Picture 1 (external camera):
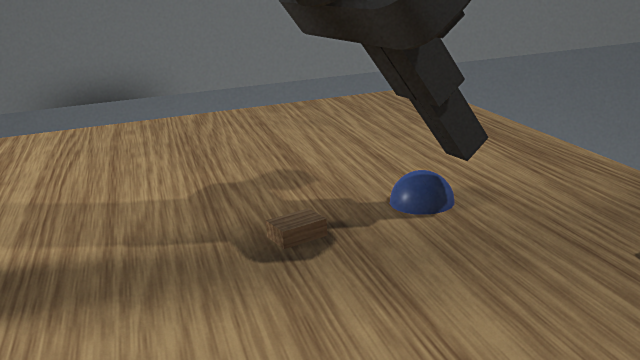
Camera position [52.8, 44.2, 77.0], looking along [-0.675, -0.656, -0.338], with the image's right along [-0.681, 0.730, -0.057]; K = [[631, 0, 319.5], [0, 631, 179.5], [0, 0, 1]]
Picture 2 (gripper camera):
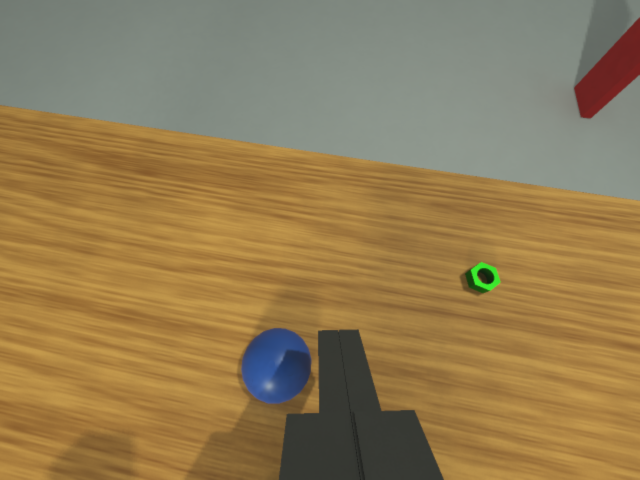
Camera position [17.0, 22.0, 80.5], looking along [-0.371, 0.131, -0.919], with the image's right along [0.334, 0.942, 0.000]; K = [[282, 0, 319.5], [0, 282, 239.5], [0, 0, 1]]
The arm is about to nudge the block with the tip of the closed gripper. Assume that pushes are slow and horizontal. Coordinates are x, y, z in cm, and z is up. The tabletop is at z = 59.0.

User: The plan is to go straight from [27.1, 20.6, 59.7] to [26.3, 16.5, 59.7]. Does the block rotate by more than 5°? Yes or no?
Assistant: No
